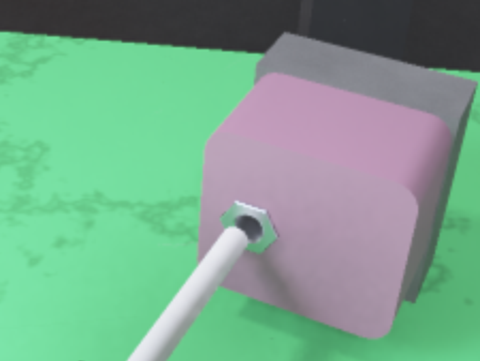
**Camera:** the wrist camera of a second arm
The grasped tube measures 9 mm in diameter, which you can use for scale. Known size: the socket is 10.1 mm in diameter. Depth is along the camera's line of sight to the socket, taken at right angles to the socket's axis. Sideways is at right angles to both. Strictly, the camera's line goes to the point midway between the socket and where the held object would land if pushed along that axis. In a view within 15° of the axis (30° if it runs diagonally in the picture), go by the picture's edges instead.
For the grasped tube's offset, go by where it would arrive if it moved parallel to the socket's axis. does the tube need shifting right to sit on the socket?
yes
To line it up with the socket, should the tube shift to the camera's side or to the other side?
the camera's side
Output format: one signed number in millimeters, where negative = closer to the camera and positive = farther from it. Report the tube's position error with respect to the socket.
3
